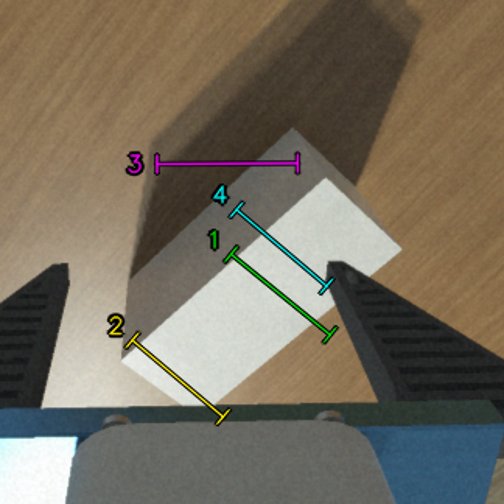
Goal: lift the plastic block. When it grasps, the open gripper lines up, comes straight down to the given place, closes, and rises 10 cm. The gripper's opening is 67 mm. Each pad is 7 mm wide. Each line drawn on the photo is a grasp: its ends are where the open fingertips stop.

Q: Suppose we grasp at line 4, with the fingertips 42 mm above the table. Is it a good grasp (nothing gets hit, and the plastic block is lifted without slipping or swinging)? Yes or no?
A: Yes
